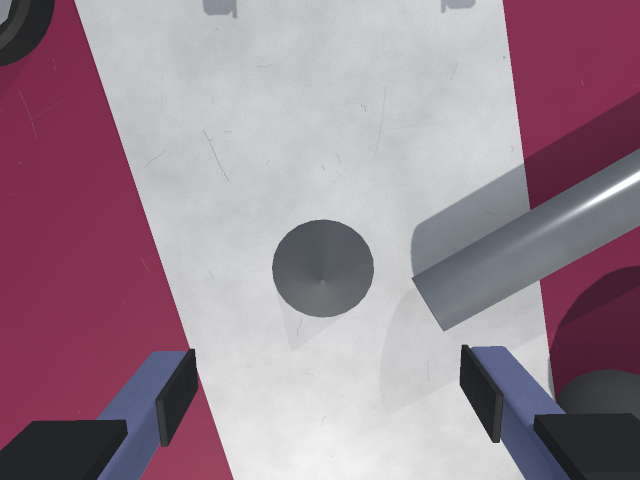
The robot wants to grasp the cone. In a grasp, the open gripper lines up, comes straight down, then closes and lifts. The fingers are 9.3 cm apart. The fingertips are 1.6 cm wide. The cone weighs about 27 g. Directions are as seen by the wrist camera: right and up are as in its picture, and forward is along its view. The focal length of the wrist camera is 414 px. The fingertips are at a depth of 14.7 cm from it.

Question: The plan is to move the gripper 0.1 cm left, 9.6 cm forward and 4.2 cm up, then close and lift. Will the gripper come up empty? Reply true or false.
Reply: true

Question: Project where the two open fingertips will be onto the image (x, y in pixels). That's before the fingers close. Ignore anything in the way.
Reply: (244, 246) and (402, 243)

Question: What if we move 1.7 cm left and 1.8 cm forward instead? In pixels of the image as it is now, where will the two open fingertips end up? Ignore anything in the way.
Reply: (168, 354) and (402, 350)

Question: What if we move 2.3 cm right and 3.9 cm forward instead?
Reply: (273, 341) and (480, 338)

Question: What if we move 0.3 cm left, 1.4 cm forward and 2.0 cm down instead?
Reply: (199, 408) and (439, 404)
